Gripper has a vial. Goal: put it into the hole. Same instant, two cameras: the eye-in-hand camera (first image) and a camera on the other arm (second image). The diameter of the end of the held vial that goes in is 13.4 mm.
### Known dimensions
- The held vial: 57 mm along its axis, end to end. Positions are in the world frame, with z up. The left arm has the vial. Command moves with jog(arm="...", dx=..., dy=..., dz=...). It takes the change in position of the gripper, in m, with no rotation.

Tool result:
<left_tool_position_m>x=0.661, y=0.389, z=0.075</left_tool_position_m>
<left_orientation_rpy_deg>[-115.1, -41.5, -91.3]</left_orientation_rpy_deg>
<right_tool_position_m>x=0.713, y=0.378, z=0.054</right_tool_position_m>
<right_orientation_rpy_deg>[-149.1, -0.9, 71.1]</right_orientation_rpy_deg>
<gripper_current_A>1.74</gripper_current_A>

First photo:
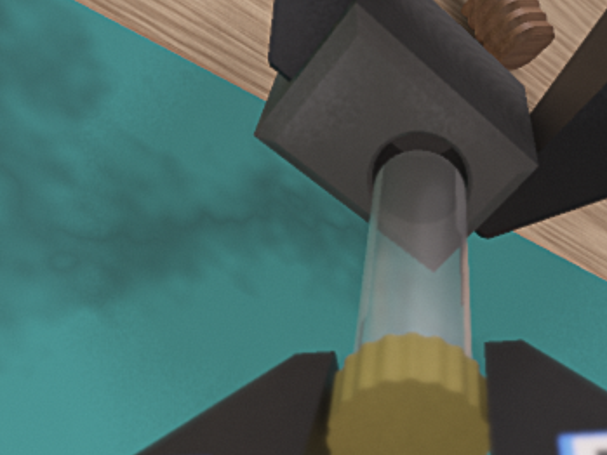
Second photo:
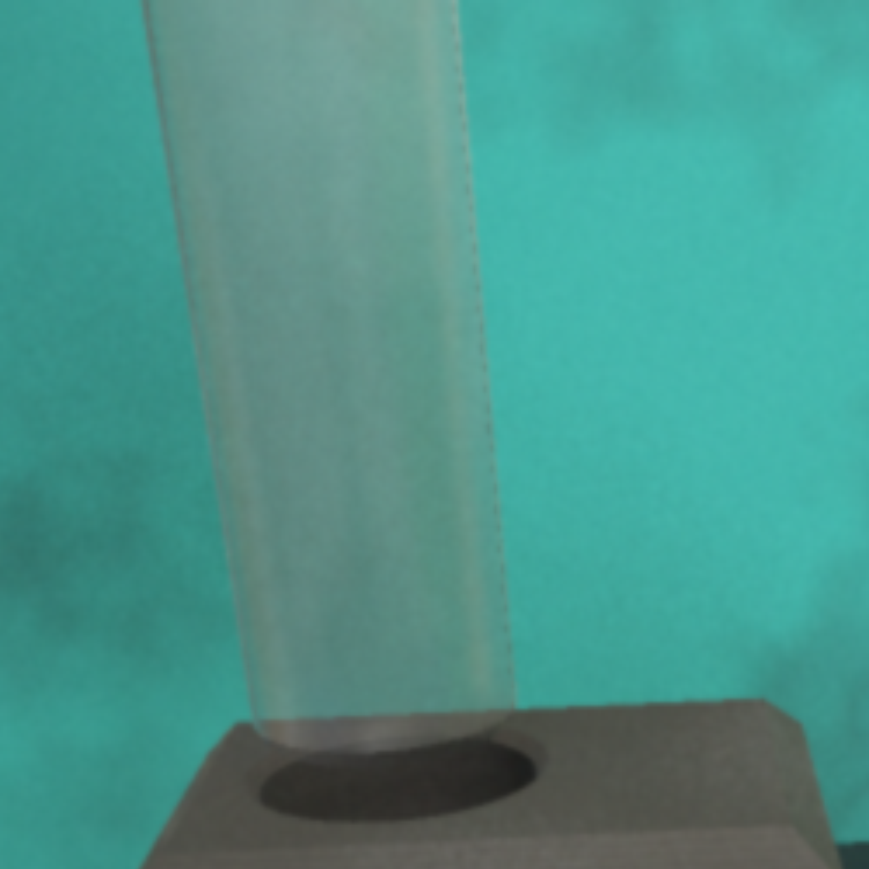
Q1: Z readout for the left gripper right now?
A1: 0.075
